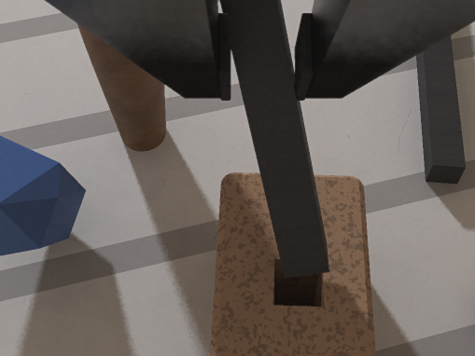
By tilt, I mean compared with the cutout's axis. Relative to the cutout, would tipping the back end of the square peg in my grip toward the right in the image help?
Yes

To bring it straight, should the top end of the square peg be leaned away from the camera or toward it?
Lean it 23.6 degrees toward the camera.

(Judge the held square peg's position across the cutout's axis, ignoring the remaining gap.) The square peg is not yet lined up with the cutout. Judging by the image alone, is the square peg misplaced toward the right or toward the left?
Toward the right

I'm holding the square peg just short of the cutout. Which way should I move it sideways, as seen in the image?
Left.

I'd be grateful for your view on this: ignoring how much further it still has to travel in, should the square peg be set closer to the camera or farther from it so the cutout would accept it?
closer
